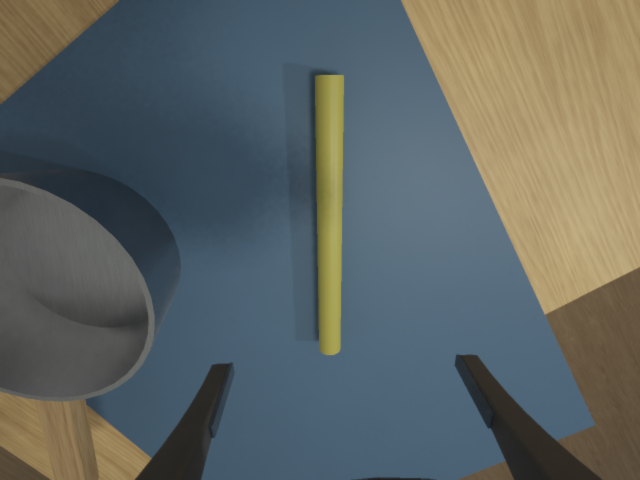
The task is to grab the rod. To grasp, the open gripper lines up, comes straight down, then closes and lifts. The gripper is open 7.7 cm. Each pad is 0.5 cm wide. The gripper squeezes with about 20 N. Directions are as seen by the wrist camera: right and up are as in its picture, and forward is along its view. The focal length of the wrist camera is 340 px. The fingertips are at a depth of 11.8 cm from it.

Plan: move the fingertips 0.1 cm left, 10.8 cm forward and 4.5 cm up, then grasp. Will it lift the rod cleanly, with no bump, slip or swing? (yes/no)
no

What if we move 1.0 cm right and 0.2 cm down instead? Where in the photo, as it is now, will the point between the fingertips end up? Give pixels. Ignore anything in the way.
(374, 370)
